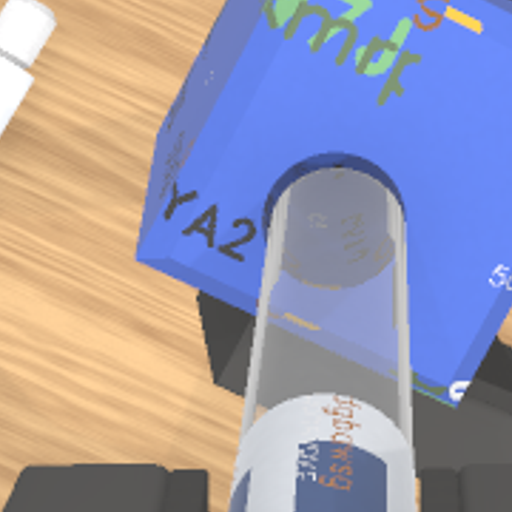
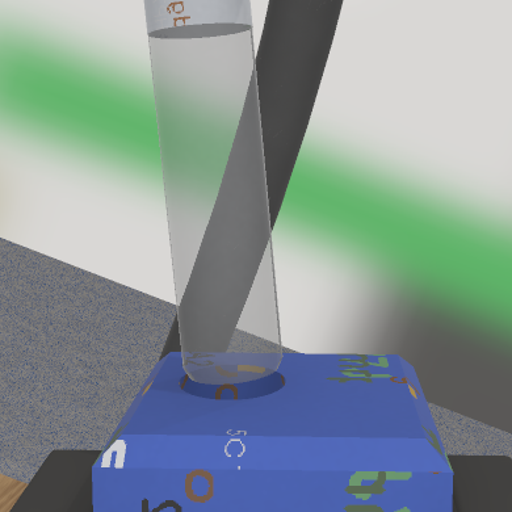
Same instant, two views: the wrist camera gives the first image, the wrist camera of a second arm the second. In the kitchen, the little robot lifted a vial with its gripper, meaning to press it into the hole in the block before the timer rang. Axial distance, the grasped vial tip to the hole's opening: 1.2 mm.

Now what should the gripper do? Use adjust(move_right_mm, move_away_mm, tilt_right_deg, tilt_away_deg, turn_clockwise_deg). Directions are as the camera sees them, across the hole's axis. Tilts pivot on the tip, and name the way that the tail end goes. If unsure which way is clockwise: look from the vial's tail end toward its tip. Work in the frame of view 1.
adjust(-0.2, 0.1, 4, -4, 0)
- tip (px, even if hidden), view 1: x=337, y=225
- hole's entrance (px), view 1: x=334, y=221
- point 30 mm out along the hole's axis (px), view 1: x=356, y=392
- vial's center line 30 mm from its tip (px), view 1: x=326, y=434
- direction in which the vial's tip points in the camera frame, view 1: [0.01, -0.26, 0.97]
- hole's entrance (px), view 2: x=232, y=381
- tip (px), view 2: x=234, y=370
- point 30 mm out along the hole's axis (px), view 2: x=231, y=87
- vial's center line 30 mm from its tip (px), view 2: x=205, y=76
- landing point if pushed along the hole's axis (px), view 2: x=234, y=381
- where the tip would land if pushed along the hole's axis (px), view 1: x=337, y=220
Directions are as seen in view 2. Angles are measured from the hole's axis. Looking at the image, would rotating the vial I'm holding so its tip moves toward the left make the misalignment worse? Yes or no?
No
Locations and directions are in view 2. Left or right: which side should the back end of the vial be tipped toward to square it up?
Right
